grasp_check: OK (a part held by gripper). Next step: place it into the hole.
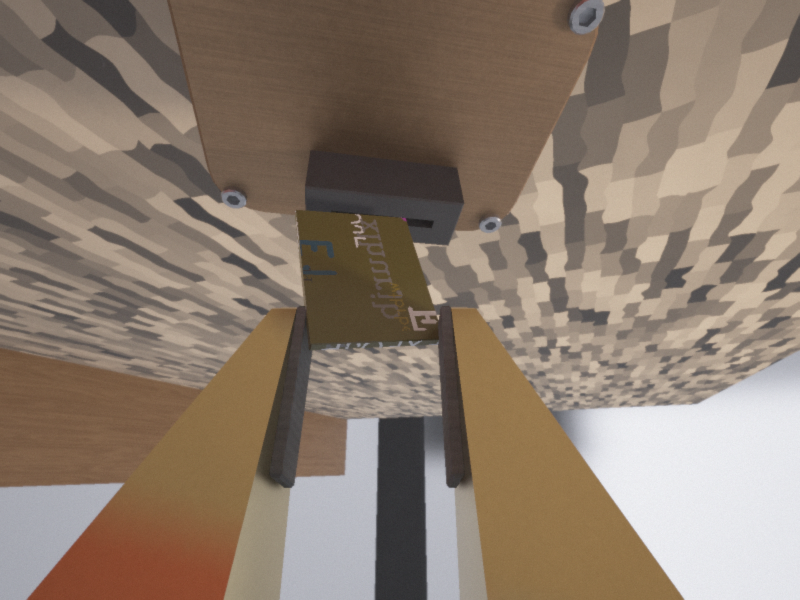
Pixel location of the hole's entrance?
[382, 219]

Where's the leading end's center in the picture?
[352, 217]

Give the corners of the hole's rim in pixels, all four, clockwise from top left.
[330, 210], [434, 220], [431, 228], [330, 218]

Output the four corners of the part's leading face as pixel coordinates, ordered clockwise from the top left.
[295, 209], [405, 217], [402, 224], [294, 216]

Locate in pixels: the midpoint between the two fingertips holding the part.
[375, 317]

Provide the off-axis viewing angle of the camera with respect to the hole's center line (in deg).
42

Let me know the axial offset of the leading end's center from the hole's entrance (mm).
6

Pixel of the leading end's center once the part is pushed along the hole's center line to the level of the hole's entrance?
[352, 200]

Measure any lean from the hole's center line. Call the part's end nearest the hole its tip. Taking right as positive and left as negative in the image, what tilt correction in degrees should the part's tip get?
10°

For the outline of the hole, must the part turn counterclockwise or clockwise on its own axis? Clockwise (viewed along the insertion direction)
counterclockwise

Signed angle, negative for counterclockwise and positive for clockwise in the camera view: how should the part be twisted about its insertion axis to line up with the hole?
-7°

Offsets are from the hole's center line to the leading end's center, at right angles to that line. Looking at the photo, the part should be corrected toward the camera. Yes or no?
No

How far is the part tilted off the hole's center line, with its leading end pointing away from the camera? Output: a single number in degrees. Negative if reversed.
-1

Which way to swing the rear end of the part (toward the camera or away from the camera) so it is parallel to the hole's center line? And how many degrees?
1° toward

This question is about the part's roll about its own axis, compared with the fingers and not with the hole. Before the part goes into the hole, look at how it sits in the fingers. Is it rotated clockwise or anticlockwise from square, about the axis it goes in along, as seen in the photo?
It's rotated clockwise from square.
